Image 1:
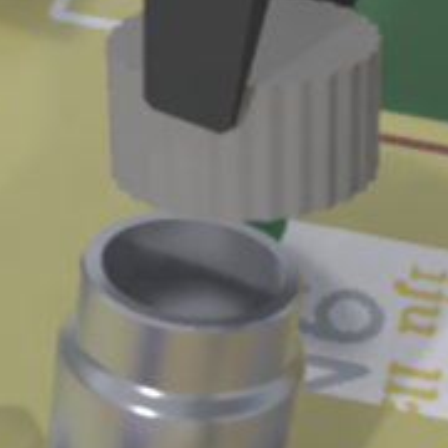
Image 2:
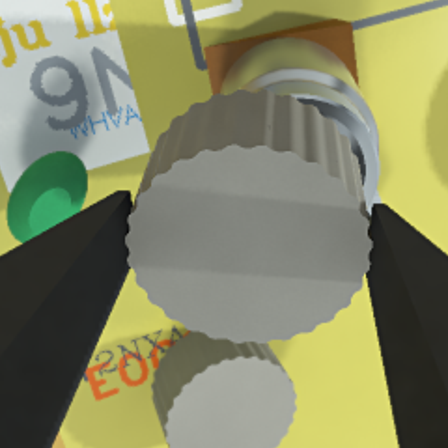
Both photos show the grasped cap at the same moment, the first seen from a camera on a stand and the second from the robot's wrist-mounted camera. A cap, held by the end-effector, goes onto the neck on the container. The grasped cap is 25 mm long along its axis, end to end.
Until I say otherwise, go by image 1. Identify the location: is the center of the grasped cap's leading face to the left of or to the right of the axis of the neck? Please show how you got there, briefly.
Leading end at (244, 165), neck at (192, 266)
Gap along the axis ≈ 16.9 mm
Pushed straight on, it lands at (232, 244)
Its miss has a component of 36.4 px to the right
Scale that way ≈ 5.45 px/mm
Offset = 36.4 / 5.45 = 6.7 mm
Answer: right
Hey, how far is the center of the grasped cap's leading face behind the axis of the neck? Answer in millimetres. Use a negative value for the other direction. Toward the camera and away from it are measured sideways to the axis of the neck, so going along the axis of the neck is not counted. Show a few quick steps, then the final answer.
Image 1: leading end at (244, 165), neck at (192, 266)
Image 2: leading end at (254, 187), neck at (299, 174)
Let g be the gap along the axis, d the offset away from image 1's camera, and s the offset to the right in image 1
s ≈ 6.7 mm
In image 1 it looks 19.3 mm out along the axis: 0.85 g + 0.52 d - 0.01 s = 19.3
In image 2 it looks -10.5 mm across the axis (right is positive): -0.99 d - 0.16 s = -10.5
Solving: g = 17.0 mm, d = 9.5 mm
Answer: 9.5
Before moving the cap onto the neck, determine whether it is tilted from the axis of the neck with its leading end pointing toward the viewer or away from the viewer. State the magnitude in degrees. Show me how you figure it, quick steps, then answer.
Leading end at (244, 165)
10 mm back along its center line: (243, 114)
If it were straight, that would be at (251, 117)
The difference has a component of 2.3 px away from the viewer
At about 2.58 px/mm, that's 2.3 / 2.58 = 0.9 mm
Its back end leans asin(0.9 / 10) = 5° that way, so its leading end points toward the viewer
Answer: toward, 5 degrees
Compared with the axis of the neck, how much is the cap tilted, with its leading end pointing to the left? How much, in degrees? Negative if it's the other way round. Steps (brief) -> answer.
Leading end at (244, 165)
10 mm back along its center line: (243, 114)
If it were straight, that would be at (251, 117)
The difference has a component of 7.9 px to the left
At about 5.6 px/mm, that's 7.9 / 5.6 = 1.4 mm
Its back end leans asin(1.4 / 10) = 8° that way, so its leading end points to the right
Answer: -8
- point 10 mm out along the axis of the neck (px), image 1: (199, 219)
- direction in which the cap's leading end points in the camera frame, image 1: [0.04, 0.90, 0.44]
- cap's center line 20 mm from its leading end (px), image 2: (250, 239)
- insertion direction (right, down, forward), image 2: [-0.03, -0.38, 0.93]
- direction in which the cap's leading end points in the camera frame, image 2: [0.01, -0.52, 0.85]
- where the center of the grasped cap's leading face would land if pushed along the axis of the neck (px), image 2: (254, 162)
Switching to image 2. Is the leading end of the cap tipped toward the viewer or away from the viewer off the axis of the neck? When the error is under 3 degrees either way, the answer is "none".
toward
